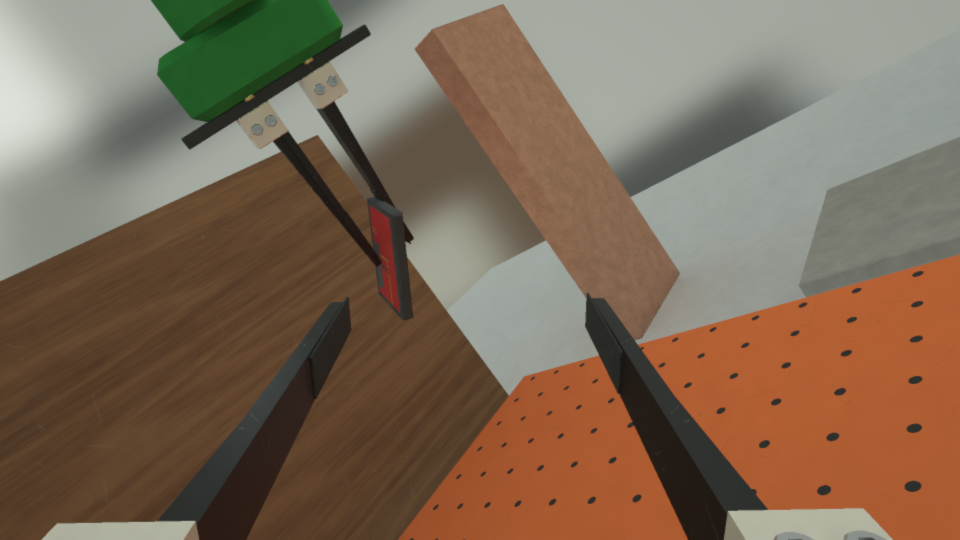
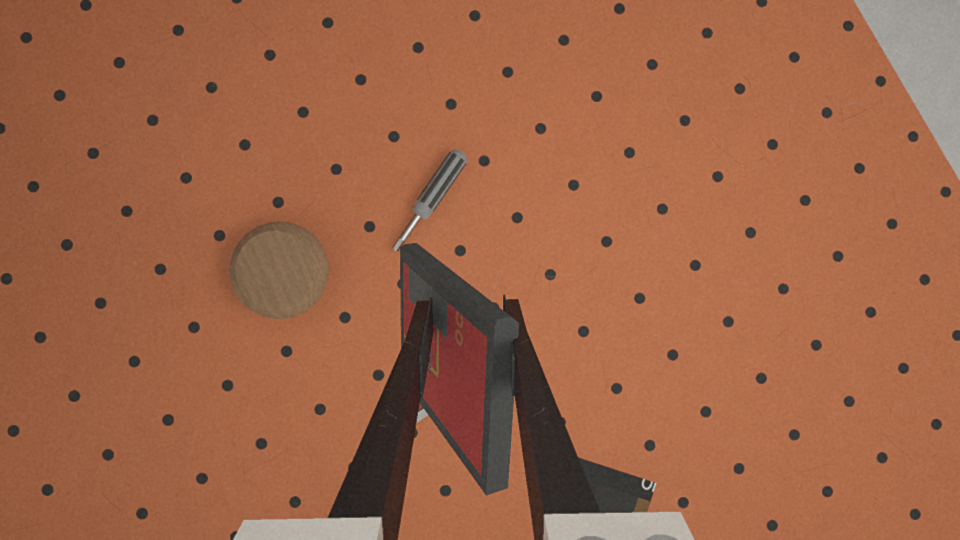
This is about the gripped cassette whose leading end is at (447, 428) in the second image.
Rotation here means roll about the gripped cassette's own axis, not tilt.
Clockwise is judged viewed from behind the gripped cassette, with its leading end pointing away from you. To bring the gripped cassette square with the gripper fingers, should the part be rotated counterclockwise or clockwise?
clockwise
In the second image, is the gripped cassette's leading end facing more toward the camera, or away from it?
away
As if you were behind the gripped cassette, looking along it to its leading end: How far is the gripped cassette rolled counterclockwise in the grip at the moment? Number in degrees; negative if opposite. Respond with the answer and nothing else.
26
